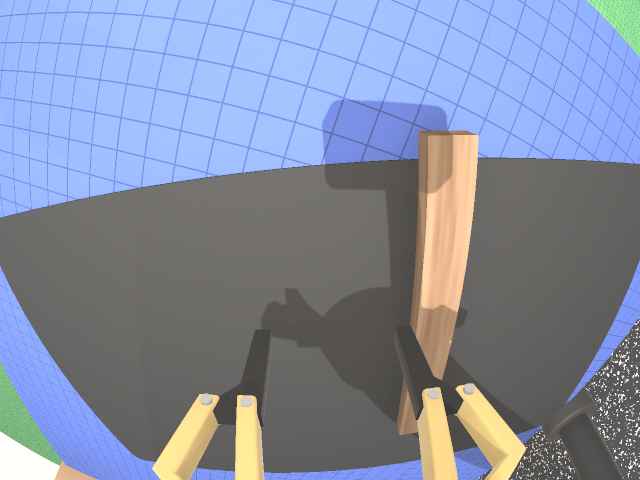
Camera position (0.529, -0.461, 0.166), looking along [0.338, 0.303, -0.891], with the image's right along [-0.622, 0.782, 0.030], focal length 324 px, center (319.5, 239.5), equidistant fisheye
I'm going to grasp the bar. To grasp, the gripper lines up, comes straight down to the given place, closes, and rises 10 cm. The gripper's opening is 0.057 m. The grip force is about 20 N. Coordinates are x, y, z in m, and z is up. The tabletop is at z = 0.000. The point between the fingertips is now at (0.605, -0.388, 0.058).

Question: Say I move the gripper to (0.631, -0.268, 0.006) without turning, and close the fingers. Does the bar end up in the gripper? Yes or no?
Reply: Yes

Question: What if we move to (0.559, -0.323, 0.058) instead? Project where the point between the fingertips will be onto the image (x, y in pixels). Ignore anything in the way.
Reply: (486, 331)

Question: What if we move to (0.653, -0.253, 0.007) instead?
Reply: (415, 391)
